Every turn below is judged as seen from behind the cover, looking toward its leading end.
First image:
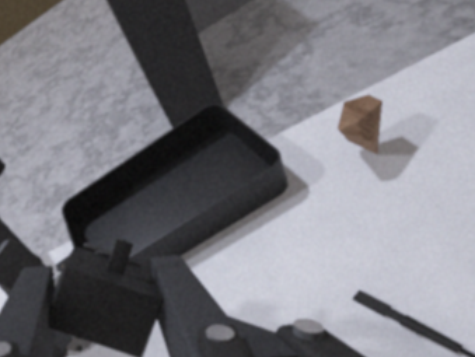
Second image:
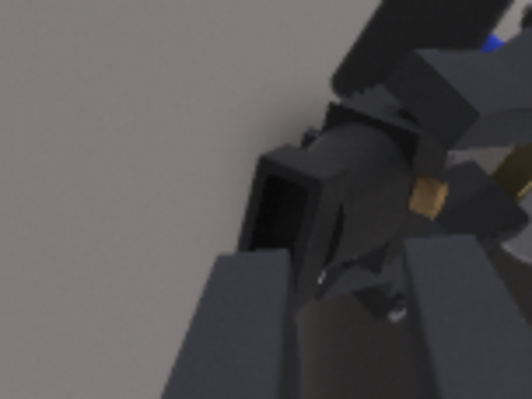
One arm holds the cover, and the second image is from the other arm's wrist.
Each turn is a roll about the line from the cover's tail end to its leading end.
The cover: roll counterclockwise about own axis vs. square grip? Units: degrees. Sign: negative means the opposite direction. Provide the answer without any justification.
-23

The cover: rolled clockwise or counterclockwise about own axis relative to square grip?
clockwise

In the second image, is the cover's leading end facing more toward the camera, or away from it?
toward
